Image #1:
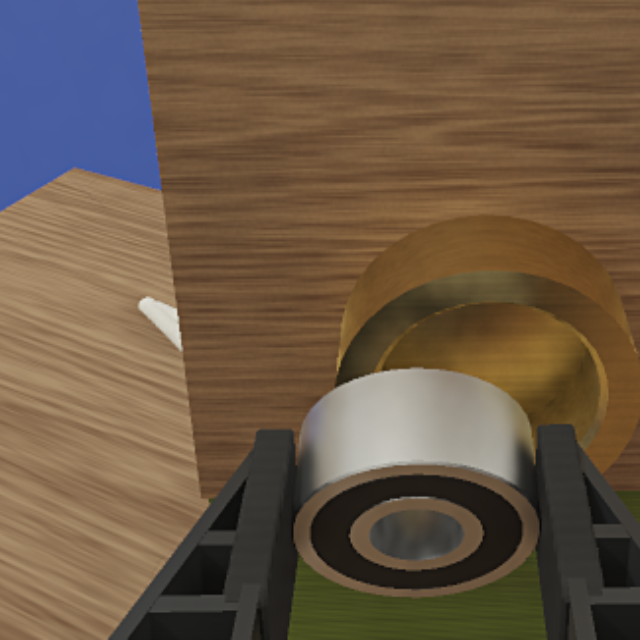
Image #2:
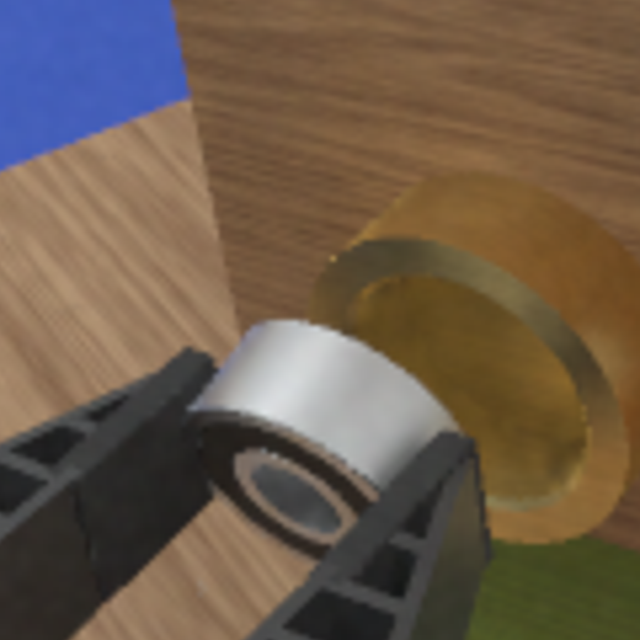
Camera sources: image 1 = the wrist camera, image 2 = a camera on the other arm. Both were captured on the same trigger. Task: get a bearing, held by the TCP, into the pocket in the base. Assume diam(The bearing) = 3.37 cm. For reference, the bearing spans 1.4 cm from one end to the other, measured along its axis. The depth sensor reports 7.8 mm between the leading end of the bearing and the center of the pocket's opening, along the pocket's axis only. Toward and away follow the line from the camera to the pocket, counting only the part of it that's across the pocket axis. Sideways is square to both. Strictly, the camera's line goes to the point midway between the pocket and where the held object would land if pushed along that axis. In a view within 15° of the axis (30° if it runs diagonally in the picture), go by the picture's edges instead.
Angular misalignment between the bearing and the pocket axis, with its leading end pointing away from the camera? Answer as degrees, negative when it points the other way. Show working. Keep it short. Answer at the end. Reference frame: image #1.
If it were straight, the bearing would be seen about 43° from end-on
It's seen about 56° from end-on
Its tail end leans 56 - 43 = 13° away from the camera, so its leading end points towards the camera
Answer: -13
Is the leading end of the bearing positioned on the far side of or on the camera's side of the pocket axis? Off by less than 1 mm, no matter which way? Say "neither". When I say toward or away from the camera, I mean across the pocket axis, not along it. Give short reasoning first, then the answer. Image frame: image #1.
Image #1: leading end at [416, 441], pocket at [489, 400]
Image #2: leading end at [355, 412], pocket at [461, 396]
Let g be the gap along the axis, d the offset away from image #1's camera, and s the offset to the right in image #1
s ≈ -11.1 mm
In image #1 it looks 4.9 mm out along the axis: 0.66 g + 0.75 d + 0.04 s = 4.9
In image #2 it looks -8.4 mm across the axis (right is positive): 0.63 d + 0.78 s = -8.4
Solving: g = 7.6 mm, d = 0.4 mm
Answer: neither
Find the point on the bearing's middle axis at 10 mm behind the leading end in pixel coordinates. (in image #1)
[416, 505]
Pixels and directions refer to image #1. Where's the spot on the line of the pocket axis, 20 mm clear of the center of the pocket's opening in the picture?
[497, 502]
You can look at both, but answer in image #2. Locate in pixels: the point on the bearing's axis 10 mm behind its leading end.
[314, 473]
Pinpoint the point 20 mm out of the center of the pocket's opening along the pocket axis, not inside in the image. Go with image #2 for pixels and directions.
[373, 492]
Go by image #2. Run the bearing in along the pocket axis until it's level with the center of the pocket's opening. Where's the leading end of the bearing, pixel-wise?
[389, 377]
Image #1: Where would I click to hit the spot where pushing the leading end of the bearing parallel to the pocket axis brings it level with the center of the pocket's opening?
[416, 404]
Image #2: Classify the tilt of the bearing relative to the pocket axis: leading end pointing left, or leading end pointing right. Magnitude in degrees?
9° left
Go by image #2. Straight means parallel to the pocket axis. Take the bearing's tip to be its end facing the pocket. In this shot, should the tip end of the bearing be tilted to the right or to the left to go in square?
It should be tilted to the right.
